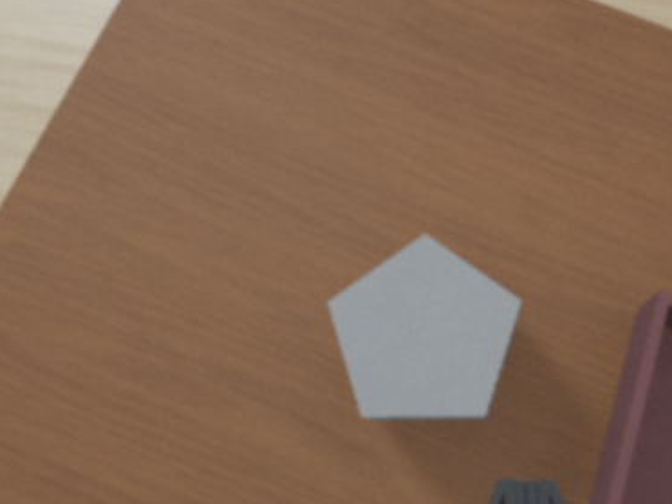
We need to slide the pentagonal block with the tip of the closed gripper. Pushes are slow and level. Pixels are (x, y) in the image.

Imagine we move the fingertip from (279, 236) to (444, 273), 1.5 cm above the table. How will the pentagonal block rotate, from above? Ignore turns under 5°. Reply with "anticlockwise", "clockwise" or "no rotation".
clockwise
